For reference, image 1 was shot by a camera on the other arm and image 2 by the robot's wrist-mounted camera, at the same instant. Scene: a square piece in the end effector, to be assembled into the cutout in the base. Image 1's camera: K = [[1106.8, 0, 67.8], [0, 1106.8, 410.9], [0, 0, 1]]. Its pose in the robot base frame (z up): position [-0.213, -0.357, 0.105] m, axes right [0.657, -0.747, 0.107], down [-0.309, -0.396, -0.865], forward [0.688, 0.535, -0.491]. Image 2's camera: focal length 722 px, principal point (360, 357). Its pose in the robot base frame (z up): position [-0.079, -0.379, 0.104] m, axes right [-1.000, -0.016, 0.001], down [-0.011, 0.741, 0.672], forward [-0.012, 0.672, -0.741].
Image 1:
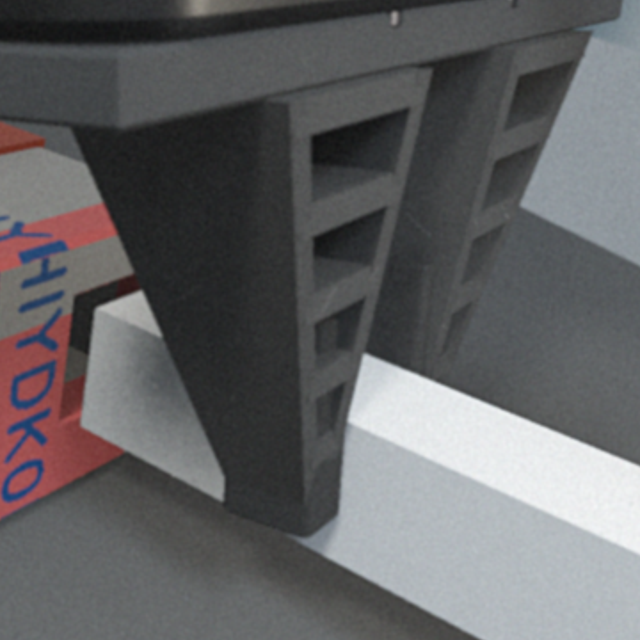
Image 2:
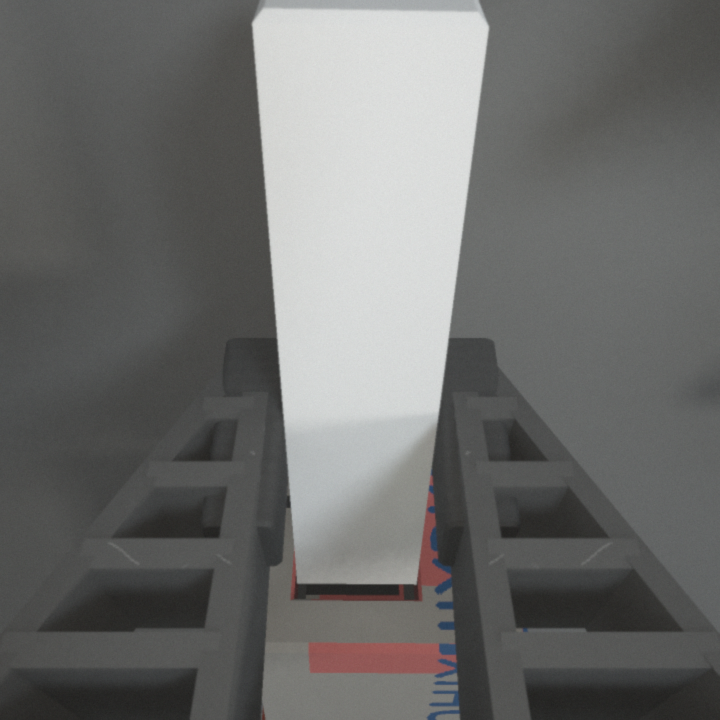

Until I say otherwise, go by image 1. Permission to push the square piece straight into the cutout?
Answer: Yes. It's lined up and straight, so slide it straight in.
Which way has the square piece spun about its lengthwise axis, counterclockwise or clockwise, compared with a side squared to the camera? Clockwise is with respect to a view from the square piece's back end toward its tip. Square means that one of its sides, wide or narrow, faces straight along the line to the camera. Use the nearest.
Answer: Counterclockwise
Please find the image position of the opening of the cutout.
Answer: (112, 343)
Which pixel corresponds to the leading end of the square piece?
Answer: (125, 348)
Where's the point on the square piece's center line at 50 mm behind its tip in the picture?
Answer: (407, 480)
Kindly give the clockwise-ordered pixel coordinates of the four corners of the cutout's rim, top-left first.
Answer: (75, 297), (163, 265), (144, 383), (60, 423)
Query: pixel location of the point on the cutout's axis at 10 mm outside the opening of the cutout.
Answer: (161, 366)
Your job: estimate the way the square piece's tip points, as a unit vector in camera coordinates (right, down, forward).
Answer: [-0.75, -0.39, 0.54]
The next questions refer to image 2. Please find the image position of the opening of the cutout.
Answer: (356, 543)
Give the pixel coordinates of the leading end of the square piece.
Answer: (356, 535)
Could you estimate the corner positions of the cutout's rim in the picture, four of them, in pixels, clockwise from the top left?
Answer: (301, 495), (412, 496), (419, 598), (293, 597)
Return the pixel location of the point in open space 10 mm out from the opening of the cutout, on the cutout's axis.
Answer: (357, 511)
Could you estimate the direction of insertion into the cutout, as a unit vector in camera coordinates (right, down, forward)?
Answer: [-0.02, 0.74, 0.67]
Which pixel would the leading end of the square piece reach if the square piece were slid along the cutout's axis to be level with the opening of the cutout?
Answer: (356, 544)
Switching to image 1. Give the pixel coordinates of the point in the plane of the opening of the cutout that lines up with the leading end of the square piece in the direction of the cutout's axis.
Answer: (112, 342)
